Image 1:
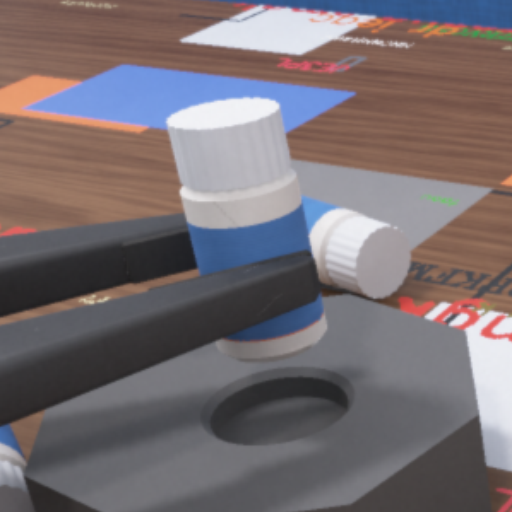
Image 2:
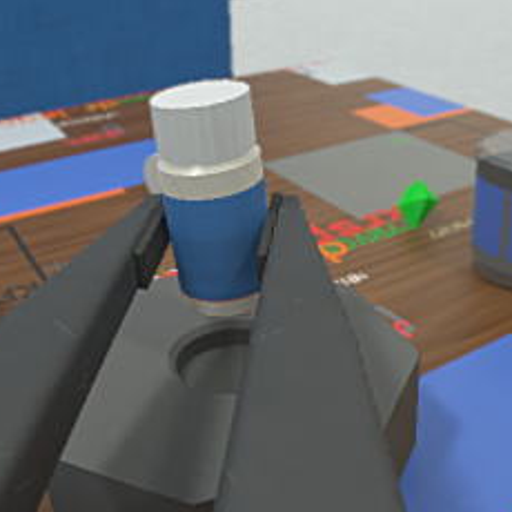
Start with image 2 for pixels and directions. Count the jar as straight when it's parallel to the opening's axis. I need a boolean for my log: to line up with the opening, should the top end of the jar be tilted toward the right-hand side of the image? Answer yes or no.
yes
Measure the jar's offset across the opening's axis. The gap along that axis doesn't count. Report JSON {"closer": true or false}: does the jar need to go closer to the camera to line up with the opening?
{"closer": true}
